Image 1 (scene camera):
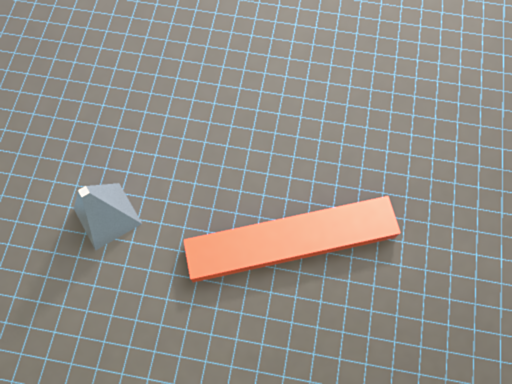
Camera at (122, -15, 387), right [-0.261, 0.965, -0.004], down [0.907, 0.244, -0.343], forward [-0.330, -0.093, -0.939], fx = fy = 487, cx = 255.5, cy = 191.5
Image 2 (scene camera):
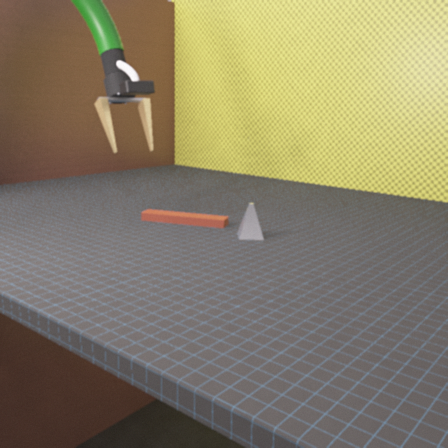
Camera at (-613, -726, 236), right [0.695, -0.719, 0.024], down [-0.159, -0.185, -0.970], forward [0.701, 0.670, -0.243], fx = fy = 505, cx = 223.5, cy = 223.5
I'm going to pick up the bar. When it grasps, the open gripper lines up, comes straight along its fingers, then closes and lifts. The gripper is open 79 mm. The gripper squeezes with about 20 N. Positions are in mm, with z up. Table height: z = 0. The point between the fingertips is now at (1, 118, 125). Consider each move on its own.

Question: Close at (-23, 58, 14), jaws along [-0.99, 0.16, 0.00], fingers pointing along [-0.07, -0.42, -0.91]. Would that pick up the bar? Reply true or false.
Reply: false

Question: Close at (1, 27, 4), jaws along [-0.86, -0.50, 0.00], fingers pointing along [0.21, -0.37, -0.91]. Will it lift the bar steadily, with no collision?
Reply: Yes.

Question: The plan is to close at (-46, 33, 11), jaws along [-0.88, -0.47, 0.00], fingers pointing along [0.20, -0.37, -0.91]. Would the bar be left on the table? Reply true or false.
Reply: true

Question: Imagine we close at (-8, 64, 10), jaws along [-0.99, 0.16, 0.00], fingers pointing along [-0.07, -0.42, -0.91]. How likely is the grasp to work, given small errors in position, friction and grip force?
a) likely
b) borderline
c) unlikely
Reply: c

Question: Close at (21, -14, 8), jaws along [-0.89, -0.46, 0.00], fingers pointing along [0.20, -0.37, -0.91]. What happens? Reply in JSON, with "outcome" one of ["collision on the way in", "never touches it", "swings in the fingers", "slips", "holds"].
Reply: {"outcome": "holds"}

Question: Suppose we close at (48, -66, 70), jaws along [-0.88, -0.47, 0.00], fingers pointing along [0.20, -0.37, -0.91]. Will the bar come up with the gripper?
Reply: No.

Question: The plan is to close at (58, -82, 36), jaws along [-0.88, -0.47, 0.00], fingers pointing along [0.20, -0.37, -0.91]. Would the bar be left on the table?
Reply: Yes.

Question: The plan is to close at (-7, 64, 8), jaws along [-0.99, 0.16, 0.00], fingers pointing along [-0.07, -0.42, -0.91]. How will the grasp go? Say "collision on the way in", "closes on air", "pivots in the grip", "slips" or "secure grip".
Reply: slips
